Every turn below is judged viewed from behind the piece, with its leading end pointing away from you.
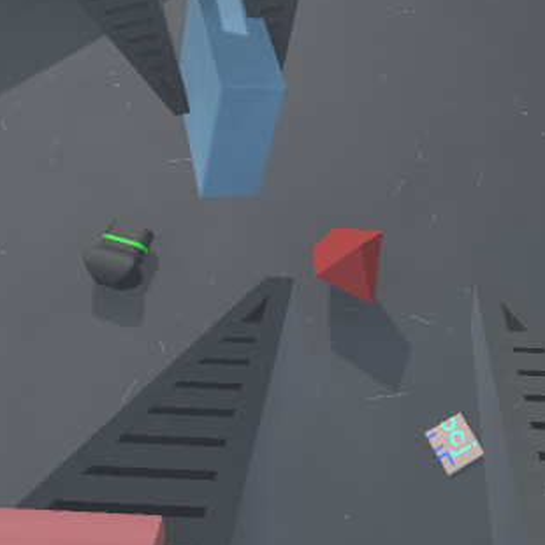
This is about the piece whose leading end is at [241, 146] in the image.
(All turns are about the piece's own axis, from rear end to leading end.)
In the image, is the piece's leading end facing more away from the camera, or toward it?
toward
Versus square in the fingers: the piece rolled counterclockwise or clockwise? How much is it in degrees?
counterclockwise, 18 degrees
